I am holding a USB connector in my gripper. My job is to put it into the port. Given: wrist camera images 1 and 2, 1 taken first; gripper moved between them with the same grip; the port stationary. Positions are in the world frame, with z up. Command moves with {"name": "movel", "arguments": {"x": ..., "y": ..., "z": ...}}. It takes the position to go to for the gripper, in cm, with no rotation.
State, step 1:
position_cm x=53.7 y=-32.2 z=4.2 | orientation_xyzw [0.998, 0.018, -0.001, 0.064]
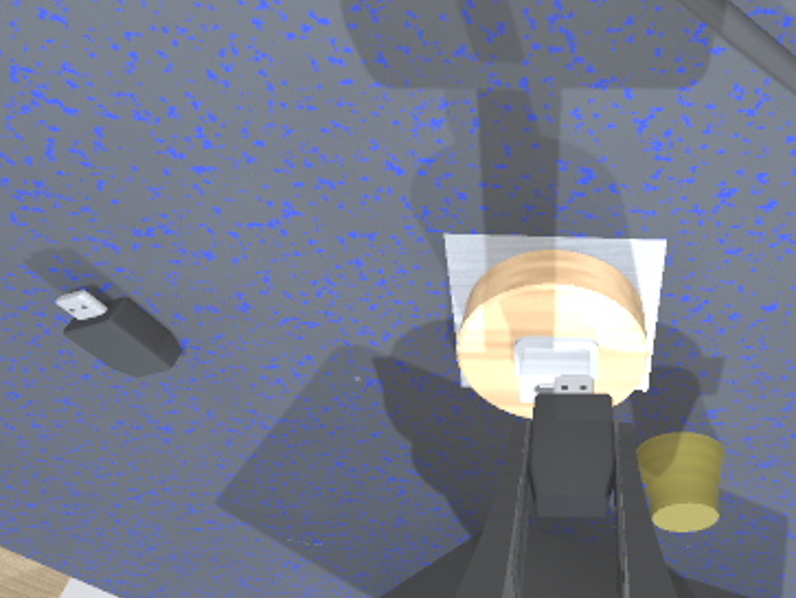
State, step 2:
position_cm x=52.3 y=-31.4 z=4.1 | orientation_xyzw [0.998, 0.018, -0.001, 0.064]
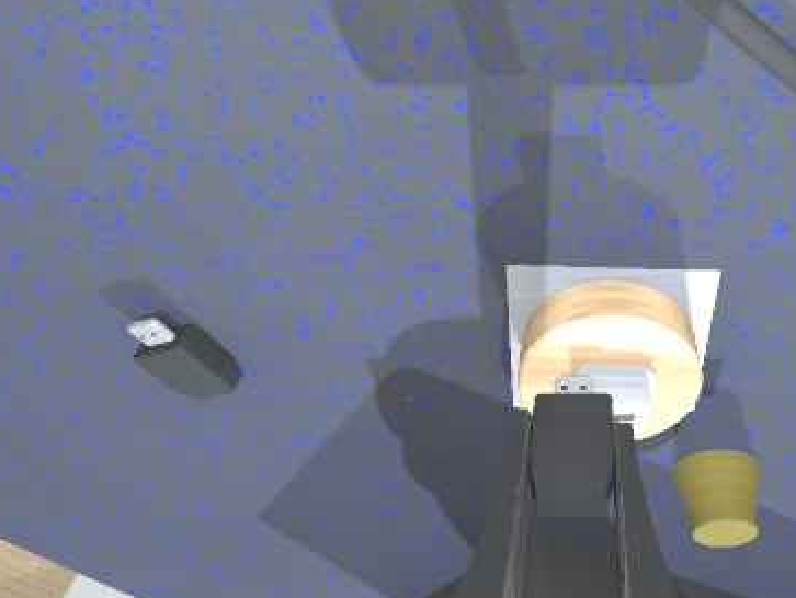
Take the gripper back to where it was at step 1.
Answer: {"name": "movel", "arguments": {"x": 53.7, "y": -32.2, "z": 4.2}}
